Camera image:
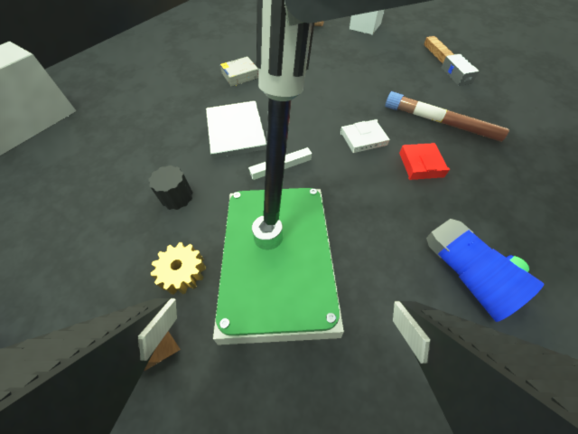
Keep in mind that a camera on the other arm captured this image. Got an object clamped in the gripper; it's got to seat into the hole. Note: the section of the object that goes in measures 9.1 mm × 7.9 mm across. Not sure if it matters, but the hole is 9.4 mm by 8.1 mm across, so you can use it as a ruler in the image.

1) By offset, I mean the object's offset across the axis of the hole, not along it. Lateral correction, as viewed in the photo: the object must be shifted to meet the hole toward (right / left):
Left
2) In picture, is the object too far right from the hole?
Yes
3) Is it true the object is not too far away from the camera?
Yes
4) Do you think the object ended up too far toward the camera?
Yes
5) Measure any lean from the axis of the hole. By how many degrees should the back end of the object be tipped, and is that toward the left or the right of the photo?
7°, toward the left.
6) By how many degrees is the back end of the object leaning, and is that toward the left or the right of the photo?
7°, toward the right.
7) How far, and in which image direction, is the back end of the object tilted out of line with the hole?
7° to the right
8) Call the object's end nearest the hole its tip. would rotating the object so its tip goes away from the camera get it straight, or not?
yes
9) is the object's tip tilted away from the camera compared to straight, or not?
no
